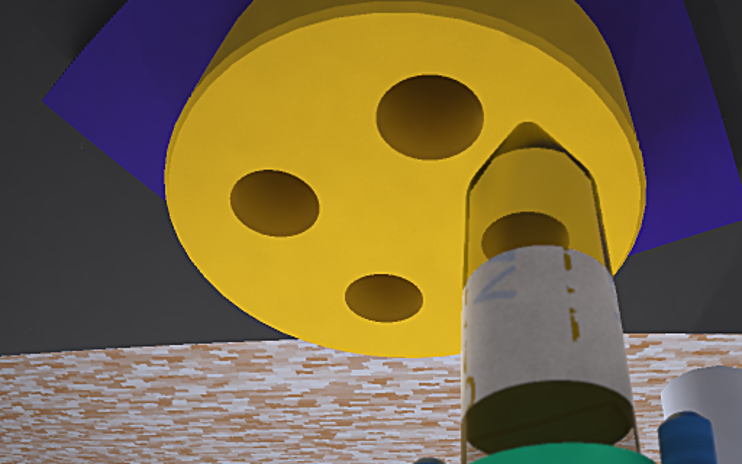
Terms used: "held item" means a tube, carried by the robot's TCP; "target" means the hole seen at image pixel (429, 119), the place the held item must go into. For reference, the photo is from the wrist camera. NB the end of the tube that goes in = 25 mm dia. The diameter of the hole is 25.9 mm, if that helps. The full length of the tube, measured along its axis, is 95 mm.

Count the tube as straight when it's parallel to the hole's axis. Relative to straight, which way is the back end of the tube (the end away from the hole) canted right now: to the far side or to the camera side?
Camera side
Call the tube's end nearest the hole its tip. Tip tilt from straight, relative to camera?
2° away from the camera.
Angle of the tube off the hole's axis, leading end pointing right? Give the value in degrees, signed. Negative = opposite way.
1
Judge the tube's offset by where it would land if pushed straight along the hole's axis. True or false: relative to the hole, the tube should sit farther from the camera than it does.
True
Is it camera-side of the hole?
Yes.
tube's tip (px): (527, 133)
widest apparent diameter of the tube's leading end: 29 px
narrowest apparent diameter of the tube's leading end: 23 px
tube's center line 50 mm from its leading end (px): (540, 313)
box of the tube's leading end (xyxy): [512, 121, 542, 144]
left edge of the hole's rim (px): (376, 121)
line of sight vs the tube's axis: 35 degrees
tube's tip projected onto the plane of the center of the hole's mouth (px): (524, 96)
